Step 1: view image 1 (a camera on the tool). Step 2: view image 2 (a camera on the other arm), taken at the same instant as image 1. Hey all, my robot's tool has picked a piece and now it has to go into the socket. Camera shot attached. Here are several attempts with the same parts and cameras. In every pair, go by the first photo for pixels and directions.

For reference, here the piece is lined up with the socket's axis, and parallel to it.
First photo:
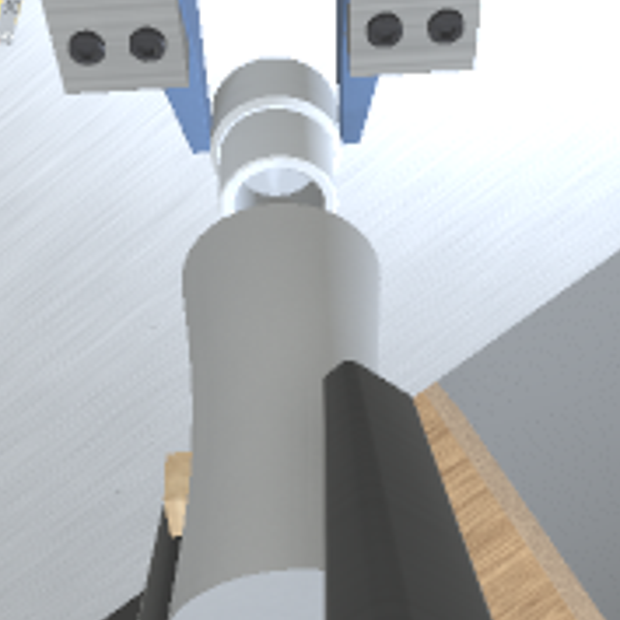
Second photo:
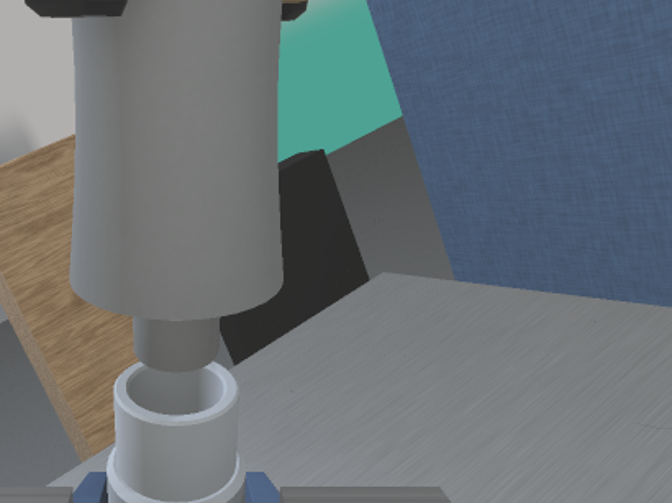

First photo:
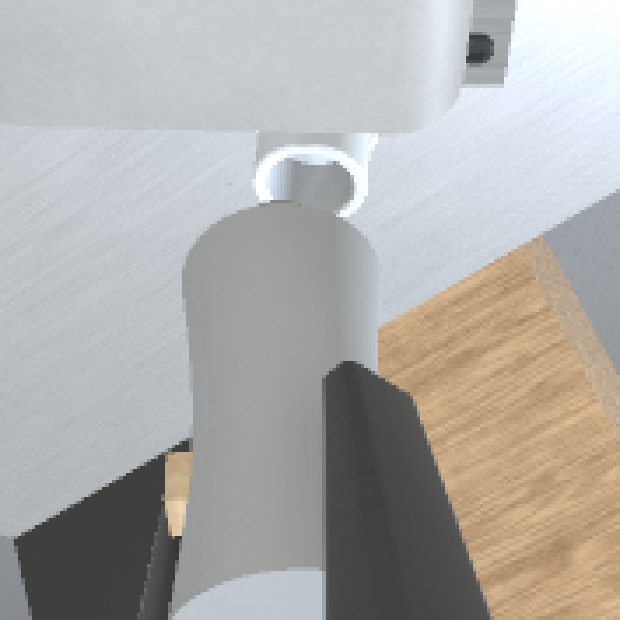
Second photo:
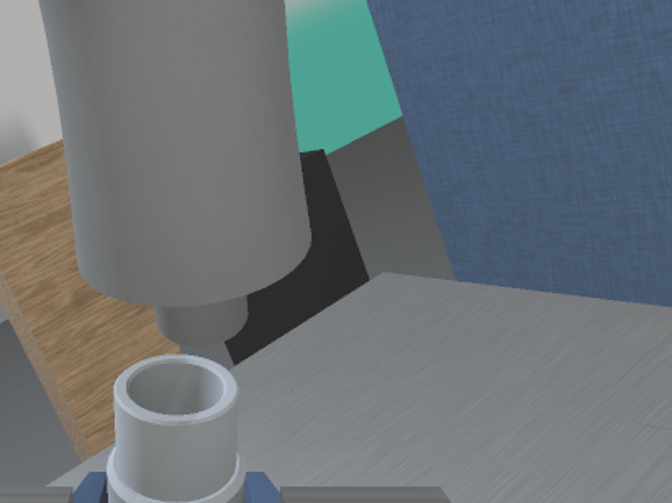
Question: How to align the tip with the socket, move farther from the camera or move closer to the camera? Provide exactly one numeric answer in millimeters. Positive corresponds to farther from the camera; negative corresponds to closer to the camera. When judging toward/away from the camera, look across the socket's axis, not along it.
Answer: 3.1
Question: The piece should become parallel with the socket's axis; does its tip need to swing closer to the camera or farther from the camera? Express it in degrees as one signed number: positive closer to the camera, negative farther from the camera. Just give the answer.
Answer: 10
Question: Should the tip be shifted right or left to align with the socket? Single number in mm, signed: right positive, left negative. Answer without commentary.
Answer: 3.8
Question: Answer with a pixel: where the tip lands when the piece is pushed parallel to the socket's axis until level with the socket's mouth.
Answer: (286, 170)

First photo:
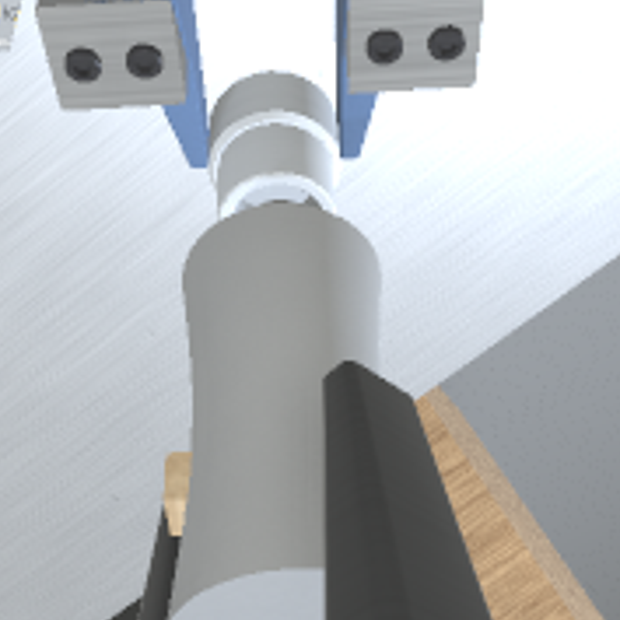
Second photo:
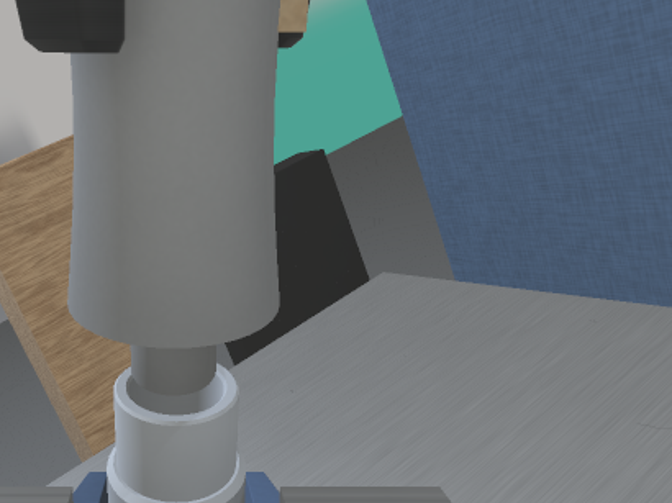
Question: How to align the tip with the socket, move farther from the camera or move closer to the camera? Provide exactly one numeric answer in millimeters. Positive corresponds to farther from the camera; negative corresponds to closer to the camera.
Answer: 0.4
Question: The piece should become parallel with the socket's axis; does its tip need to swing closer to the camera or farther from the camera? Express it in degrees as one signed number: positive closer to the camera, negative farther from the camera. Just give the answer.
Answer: 0
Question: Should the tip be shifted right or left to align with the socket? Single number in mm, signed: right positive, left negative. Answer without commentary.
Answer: -0.4
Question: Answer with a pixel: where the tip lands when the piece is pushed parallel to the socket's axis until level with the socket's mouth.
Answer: (279, 221)

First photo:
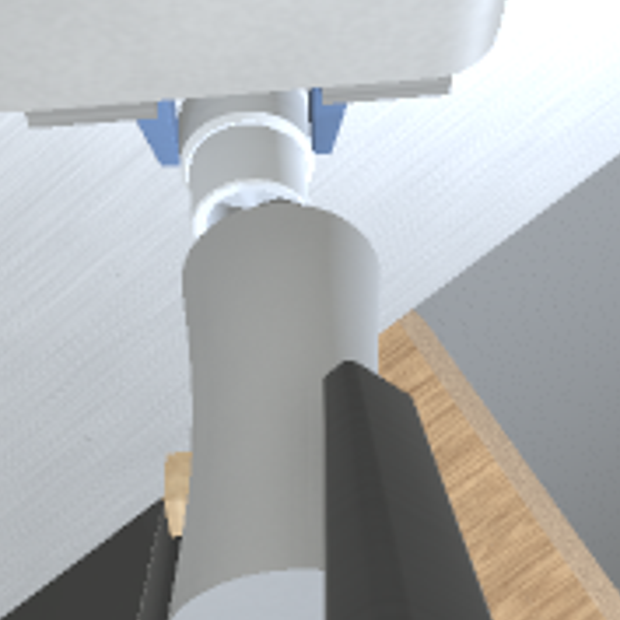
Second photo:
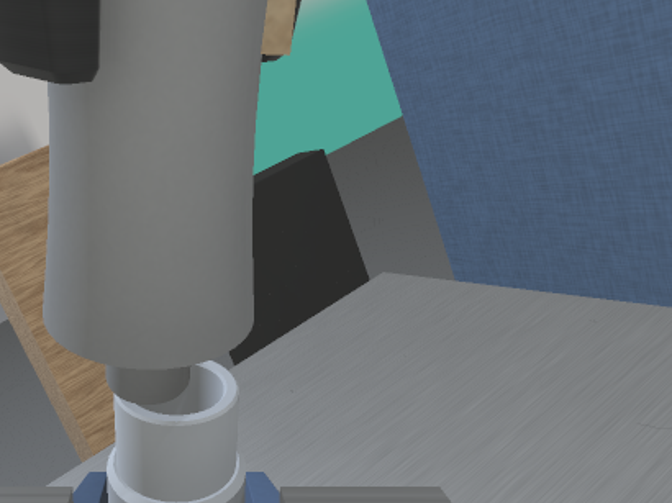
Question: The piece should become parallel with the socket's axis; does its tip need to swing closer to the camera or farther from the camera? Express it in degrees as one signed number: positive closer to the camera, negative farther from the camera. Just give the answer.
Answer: 5
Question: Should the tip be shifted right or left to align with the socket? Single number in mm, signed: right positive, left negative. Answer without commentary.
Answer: -4.1
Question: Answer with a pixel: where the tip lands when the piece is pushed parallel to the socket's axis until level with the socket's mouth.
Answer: (278, 226)

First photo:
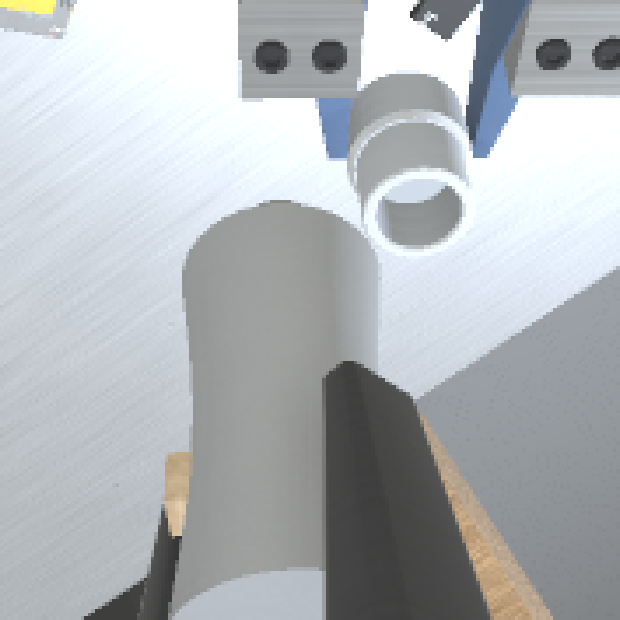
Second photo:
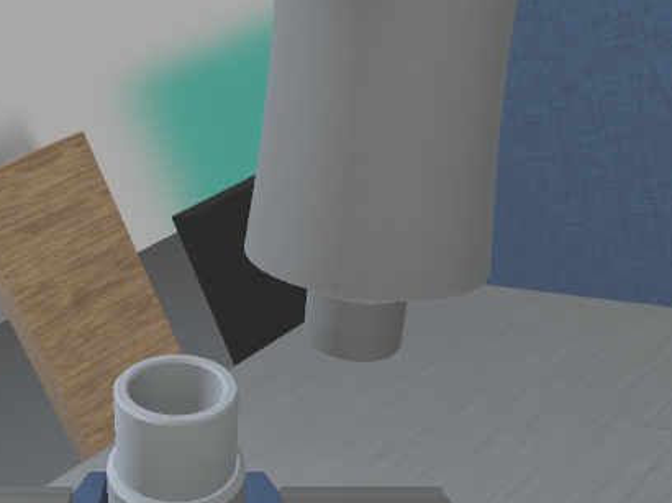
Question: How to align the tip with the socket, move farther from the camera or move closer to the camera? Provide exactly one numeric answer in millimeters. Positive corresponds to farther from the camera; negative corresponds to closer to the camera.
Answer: 8.8
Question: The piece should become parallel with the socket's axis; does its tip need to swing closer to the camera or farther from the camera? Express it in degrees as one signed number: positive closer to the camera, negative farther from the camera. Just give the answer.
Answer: 0
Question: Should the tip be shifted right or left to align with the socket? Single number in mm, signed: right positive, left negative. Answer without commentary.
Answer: 21.6
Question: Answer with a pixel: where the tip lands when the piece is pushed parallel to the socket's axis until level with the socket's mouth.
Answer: (277, 186)
